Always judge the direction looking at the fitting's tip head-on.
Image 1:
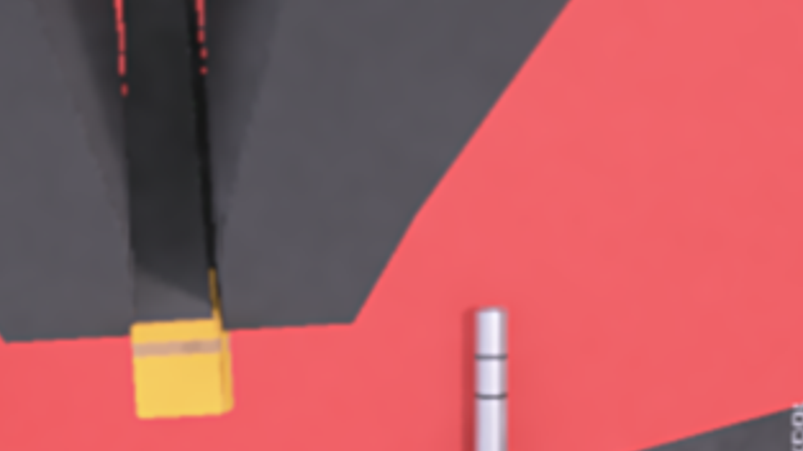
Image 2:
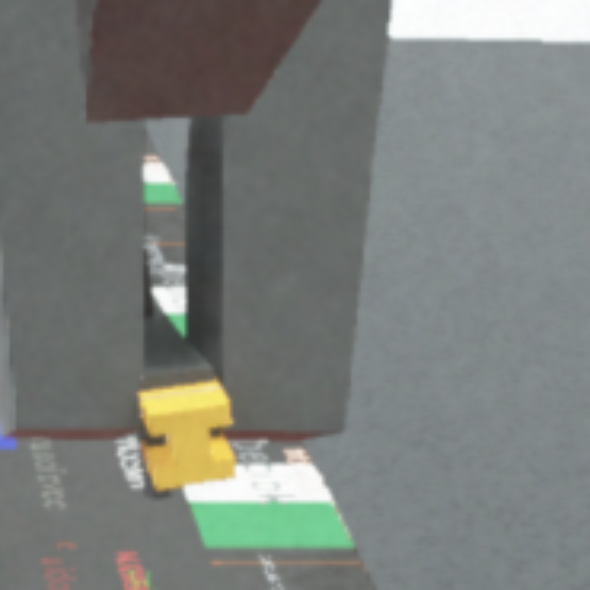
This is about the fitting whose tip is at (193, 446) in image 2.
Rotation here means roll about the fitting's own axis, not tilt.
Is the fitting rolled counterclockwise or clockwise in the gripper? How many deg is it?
9.0° counterclockwise
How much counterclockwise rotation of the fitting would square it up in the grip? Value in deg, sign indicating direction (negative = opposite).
-9.0
